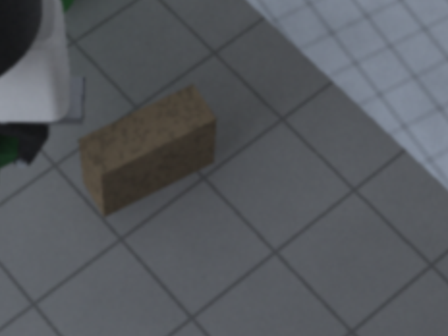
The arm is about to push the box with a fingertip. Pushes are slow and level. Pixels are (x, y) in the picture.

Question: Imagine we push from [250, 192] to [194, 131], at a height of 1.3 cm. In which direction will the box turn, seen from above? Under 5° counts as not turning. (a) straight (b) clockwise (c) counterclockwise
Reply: c
